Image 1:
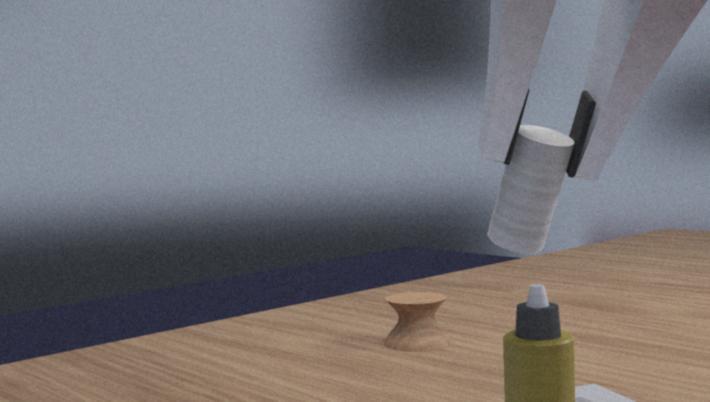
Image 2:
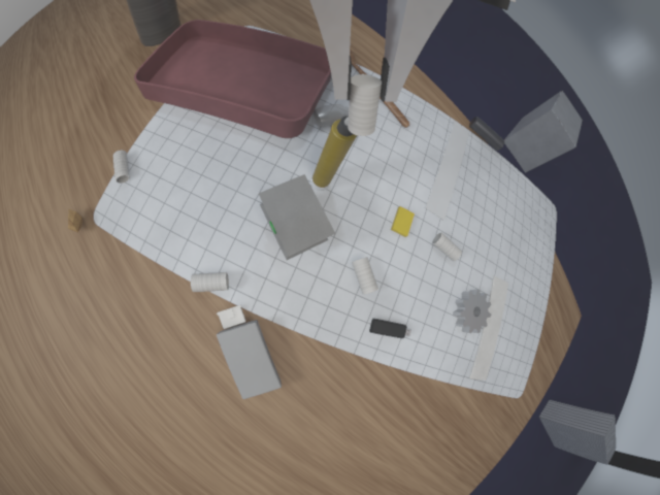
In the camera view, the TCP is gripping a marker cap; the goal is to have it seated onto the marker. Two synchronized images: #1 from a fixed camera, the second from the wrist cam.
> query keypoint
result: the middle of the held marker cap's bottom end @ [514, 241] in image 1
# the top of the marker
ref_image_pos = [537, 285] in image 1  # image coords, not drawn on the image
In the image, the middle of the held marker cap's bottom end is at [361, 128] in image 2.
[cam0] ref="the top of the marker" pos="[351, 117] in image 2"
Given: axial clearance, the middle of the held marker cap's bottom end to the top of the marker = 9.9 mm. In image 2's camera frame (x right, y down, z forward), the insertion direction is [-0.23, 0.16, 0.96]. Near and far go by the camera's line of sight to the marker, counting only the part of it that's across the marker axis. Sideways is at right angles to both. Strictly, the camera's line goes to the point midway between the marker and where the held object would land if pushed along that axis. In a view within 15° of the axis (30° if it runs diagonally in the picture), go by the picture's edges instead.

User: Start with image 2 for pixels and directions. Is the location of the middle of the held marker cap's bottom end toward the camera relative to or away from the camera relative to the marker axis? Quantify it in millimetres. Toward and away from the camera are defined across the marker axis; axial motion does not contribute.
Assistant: 11.8 mm toward
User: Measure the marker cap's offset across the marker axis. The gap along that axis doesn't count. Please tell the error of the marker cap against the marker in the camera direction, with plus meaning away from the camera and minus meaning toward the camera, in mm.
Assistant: -11.8 mm
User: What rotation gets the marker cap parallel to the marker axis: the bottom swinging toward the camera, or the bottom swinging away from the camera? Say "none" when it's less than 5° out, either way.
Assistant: away
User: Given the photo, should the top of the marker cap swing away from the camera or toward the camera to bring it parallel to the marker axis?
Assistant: toward
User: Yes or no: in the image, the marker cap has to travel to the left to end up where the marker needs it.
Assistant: Yes
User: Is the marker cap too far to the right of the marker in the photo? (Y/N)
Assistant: Y
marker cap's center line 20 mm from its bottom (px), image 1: [533, 173]
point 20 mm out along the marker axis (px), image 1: [535, 208]
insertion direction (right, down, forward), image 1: [0.04, 1.00, 0.08]
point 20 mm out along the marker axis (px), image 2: [361, 97]
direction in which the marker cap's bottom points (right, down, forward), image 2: [0.00, 0.45, 0.89]
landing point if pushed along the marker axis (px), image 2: [356, 136]
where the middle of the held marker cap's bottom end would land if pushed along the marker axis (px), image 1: [515, 276]
